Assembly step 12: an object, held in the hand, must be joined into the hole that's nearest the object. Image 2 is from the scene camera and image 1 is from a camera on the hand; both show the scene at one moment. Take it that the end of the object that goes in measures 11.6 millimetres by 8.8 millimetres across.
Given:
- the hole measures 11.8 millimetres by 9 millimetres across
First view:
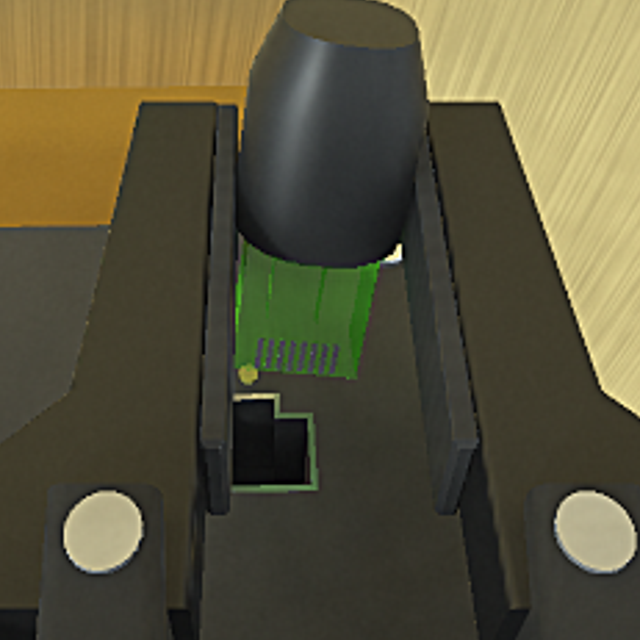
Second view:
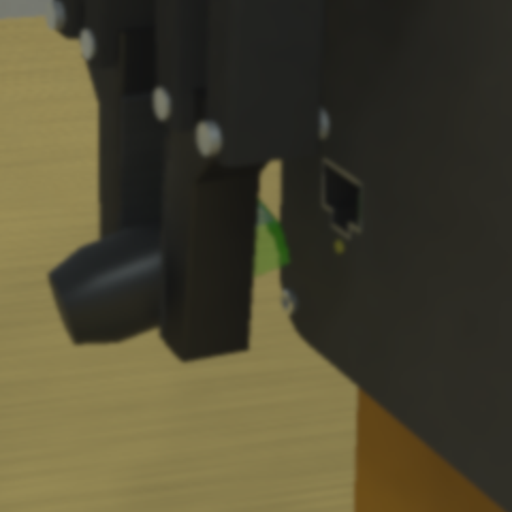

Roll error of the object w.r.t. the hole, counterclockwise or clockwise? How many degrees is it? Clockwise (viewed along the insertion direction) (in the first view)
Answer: Clockwise, 1°

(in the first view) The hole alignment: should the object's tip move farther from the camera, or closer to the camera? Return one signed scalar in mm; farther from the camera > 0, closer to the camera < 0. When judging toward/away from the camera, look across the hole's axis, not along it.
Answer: -5.5

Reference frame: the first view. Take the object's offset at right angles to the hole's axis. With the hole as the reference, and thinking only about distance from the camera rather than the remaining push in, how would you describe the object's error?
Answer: Further from the camera than the target

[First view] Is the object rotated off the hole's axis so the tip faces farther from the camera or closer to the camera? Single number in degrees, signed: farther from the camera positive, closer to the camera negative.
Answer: -16

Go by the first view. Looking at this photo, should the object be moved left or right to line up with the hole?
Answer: It should be moved left.

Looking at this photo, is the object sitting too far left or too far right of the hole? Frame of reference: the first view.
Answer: It's sitting too far right.
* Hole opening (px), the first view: x=249, y=451
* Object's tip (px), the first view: x=291, y=350
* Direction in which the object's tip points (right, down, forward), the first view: [-0.13, 0.89, 0.44]
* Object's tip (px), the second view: x=274, y=227
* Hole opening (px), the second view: x=341, y=194
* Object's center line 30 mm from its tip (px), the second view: x=89, y=298
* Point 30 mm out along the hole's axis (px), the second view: x=160, y=223
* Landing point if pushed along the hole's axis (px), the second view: x=328, y=218
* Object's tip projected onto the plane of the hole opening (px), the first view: x=290, y=400

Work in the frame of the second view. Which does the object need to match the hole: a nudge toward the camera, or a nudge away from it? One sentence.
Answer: It needs a nudge toward the camera.

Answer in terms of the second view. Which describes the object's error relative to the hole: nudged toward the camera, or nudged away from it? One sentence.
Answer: It's nudged away from the camera.
